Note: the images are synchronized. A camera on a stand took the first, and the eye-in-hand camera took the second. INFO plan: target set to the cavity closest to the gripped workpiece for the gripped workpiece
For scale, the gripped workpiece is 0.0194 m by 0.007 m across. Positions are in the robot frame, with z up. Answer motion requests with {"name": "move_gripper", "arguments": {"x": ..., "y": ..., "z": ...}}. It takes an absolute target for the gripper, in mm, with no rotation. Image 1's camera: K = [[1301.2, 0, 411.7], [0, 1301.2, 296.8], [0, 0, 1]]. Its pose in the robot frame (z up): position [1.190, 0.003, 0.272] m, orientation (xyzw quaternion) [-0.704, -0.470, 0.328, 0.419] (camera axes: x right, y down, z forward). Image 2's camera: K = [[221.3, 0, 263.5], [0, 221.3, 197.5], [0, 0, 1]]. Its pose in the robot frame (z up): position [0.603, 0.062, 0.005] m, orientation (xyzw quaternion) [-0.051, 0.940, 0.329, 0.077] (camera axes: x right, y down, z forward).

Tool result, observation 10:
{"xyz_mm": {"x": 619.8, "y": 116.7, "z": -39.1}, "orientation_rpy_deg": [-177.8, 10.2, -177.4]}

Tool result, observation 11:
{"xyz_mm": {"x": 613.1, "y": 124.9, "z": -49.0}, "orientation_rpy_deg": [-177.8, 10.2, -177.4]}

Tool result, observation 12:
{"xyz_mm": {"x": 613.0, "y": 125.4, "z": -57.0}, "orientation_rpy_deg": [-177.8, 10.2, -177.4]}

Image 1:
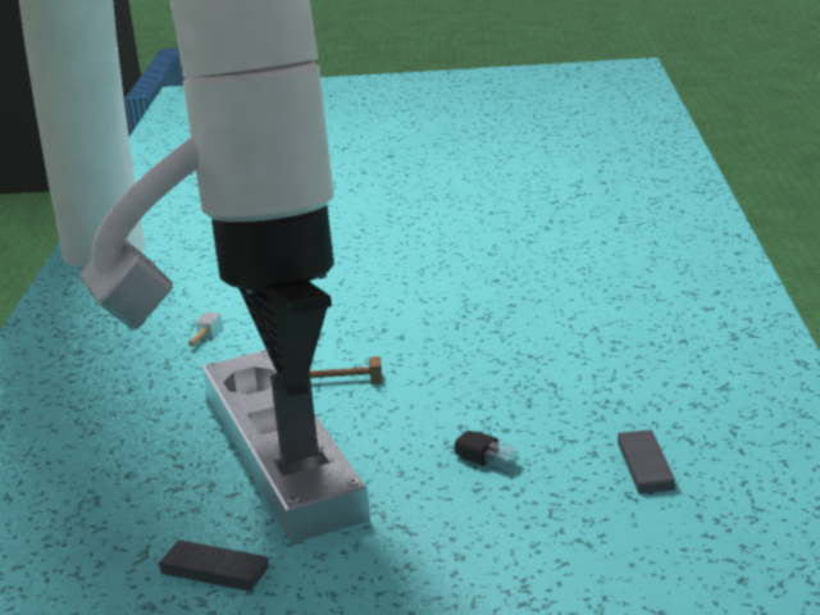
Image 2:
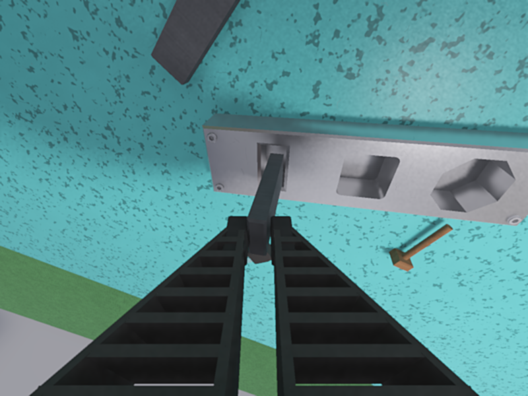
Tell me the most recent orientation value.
[-177.8, 10.2, -177.4]
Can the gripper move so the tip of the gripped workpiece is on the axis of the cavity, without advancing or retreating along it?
{"name": "move_gripper", "arguments": {"x": 615.4, "y": 126.4, "z": -57.0}}
